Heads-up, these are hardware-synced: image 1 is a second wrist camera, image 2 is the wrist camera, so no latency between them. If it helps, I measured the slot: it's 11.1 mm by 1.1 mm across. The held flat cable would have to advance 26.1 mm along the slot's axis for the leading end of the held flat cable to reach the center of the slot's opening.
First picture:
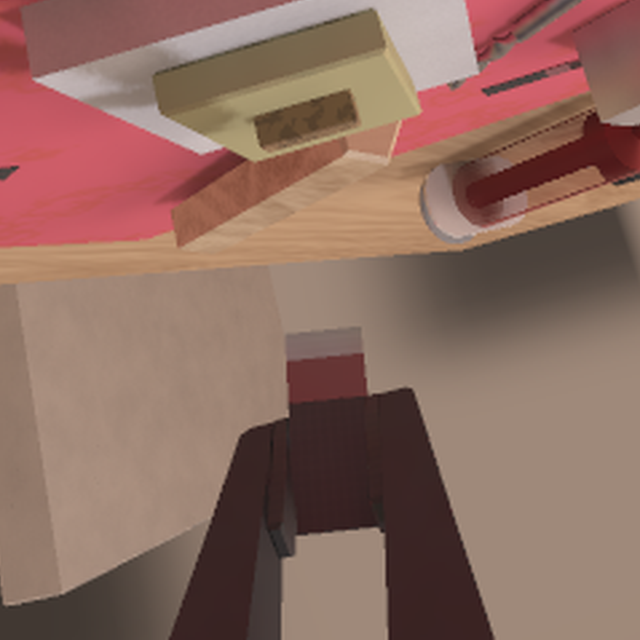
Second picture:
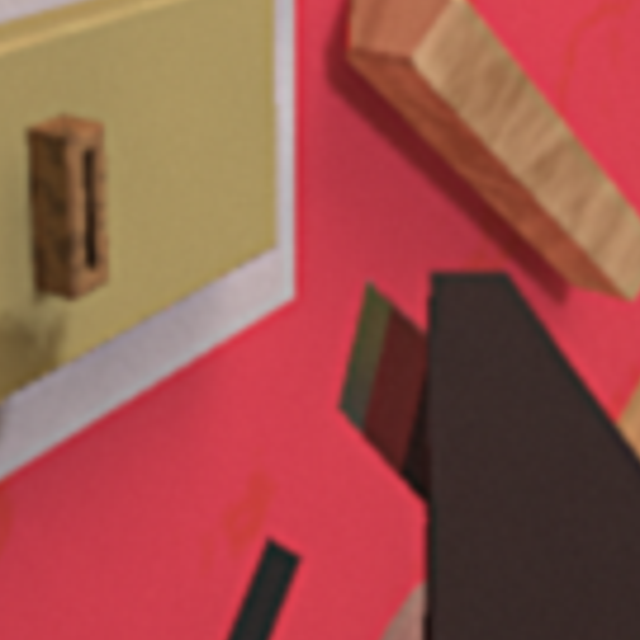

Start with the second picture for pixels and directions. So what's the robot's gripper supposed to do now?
Swing the held flat cable's back end 17 deg up in the image and 26 deg away from the camera, pivoting on its tip. Twist it 11 deg counterclockwise, as seen from its back end. Move the held flat cable 4 mm up in the image and 3 mm towards the camera. Then push it straight in.
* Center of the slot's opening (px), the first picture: [311, 138]
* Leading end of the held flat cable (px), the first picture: [323, 331]
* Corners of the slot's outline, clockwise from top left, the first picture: [274, 148], [347, 127], [348, 128], [276, 149]
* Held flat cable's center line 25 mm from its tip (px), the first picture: [337, 519]
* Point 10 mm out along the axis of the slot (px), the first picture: [328, 206]
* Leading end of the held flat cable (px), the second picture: [354, 344]
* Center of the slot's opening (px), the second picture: [91, 213]
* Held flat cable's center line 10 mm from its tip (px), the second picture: [418, 411]
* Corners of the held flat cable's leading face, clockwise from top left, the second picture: [366, 280], [372, 280], [342, 408], [336, 408]
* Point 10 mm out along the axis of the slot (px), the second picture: [183, 238]
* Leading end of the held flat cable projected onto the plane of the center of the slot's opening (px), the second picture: [97, 266]
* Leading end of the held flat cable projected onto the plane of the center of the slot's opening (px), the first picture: [279, 148]
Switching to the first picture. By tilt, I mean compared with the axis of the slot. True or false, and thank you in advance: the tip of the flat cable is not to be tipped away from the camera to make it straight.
True
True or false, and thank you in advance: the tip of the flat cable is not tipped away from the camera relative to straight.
False
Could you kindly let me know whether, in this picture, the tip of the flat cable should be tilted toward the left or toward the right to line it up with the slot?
The tip should be tilted toward the left.
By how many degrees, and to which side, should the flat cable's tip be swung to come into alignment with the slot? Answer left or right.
8 degrees, left
